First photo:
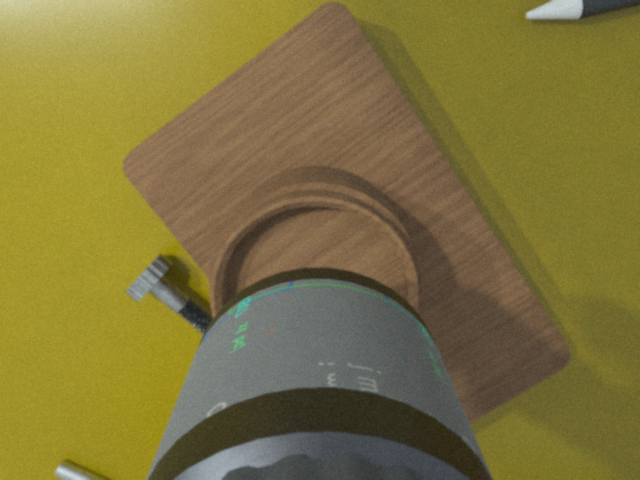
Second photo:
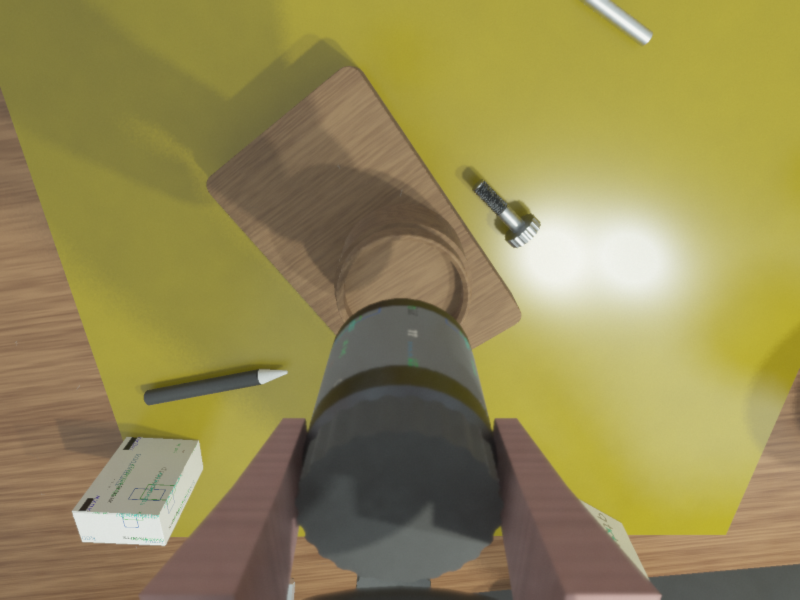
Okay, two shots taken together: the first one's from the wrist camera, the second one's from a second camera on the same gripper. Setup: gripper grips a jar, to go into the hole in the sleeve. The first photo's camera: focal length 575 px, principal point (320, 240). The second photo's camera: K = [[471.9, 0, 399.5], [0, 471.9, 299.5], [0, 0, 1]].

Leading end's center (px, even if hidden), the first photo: (317, 376)
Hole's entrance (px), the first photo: (314, 299)
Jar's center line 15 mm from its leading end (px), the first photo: (318, 422)
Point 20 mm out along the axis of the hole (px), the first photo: (313, 330)
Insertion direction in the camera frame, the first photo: [0.00, -0.27, 0.96]
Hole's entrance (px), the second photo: (403, 299)
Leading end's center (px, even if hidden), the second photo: (401, 359)
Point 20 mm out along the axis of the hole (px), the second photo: (403, 321)
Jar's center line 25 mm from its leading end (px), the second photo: (400, 403)
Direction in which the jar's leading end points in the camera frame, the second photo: [0.01, -0.41, 0.91]
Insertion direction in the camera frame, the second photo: [0.00, -0.44, 0.90]
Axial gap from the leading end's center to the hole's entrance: 44.8 mm
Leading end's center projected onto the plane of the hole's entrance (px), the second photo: (401, 302)
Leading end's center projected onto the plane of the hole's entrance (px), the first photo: (318, 295)
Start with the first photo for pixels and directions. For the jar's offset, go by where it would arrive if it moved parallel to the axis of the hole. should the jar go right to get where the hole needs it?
no
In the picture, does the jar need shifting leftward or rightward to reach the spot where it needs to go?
It needs shifting leftward.
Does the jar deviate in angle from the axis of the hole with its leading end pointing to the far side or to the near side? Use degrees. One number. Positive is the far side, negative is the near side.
-2
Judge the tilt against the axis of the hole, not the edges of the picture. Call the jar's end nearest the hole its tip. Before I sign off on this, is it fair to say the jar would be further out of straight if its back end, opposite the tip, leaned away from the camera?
Yes
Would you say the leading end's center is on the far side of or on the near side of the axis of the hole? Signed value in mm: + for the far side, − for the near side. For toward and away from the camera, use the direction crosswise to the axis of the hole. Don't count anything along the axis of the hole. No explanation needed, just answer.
-1.4
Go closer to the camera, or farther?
Farther.
